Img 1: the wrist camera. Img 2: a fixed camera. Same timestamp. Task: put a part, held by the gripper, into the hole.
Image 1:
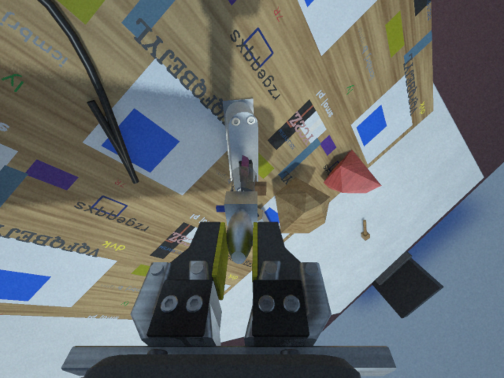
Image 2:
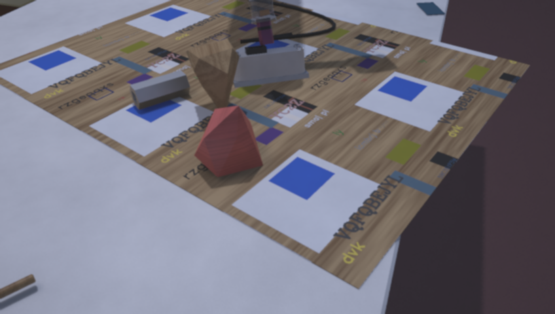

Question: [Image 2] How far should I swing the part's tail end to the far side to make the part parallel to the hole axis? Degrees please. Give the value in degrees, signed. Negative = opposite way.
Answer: -11
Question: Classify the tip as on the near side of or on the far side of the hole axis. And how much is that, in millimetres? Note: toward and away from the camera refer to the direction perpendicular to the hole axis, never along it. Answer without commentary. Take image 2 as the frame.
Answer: 2.7 mm to the far side
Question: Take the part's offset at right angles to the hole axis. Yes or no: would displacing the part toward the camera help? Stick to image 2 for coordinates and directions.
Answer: Yes
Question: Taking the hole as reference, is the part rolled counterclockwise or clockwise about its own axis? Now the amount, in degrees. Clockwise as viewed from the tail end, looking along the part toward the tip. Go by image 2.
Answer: 0°
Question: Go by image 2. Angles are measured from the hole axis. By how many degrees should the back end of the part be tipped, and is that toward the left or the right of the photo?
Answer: 5°, toward the right.
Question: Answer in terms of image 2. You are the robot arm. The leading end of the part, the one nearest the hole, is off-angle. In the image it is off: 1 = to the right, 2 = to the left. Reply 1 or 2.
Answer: 1
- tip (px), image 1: (245, 162)
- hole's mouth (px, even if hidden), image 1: (246, 174)
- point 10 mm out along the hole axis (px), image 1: (249, 182)
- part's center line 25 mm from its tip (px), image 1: (243, 185)
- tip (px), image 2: (267, 44)
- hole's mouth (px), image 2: (255, 47)
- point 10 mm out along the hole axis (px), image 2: (254, 36)
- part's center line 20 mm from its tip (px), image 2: (264, 22)
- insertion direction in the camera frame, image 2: [0.06, 0.90, 0.44]
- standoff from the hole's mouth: 1.3 mm
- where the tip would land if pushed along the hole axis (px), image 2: (267, 45)
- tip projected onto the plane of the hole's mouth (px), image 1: (245, 161)
